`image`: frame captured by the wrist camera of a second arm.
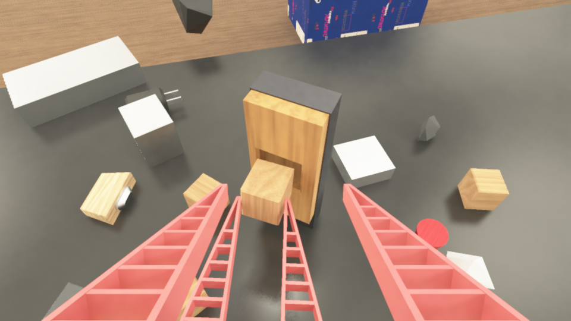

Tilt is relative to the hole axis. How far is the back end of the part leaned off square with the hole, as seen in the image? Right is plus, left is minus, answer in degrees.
4°
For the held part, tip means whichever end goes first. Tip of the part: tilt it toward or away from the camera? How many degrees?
Toward, 9°
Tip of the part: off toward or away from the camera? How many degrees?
Away, 9°
